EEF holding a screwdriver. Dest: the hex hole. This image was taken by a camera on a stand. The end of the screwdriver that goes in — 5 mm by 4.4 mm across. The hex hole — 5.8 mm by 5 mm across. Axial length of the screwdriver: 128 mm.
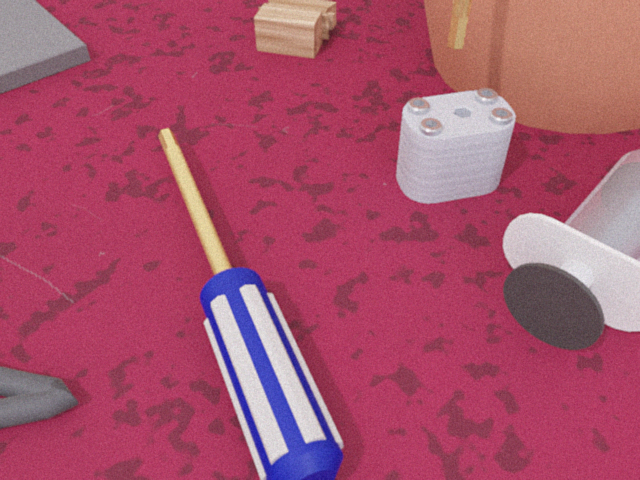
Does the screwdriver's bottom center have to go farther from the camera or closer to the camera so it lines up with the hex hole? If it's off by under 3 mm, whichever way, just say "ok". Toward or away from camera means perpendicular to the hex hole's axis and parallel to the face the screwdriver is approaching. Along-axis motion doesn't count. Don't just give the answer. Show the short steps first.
Bottom at [455, 45], hex hole at [463, 111]
Gap along the axis ≈ 17.5 mm
Pushed straight in, it lands at [447, 97]
Its miss has a component of 12.2 px farther from the camera
Scale that way ≈ 1.86 px/mm
Offset = 12.2 / 1.86 = 6.6 mm
=> Closer

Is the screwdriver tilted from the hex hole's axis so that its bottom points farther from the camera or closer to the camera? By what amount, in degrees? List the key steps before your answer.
If it were straight, the screwdriver would be seen about 61° from end-on
It's seen about 61° from end-on
Its back end leans 61 - 61 = 0°
=> 0°

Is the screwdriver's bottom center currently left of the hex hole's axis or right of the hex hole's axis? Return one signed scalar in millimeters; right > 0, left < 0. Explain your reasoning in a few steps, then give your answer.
Bottom at [455, 45], hex hole at [463, 111]
Gap along the axis ≈ 17.5 mm
Pushed straight in, it lands at [447, 97]
Its miss has a component of 18.3 px left
Scale that way ≈ 3.31 px/mm
Offset = 18.3 / 3.31 = 5.5 mm
=> -5.5
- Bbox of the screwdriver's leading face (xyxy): [447, 41, 463, 50]
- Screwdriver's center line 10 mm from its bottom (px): [460, 13]
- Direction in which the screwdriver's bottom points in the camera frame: [0.00, 0.70, 0.72]
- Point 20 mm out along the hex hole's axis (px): [474, 51]
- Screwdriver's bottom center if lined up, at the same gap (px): [472, 59]
